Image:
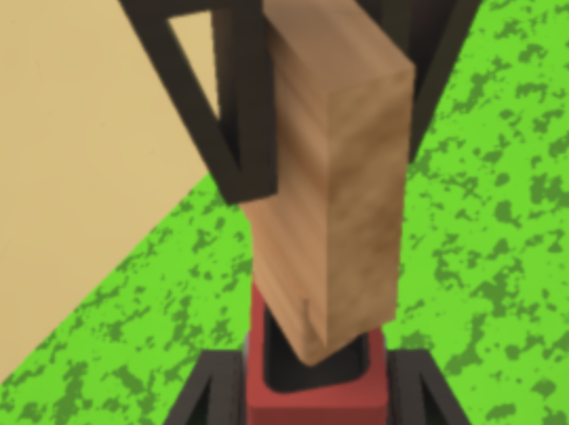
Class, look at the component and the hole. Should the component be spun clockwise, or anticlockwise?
clockwise
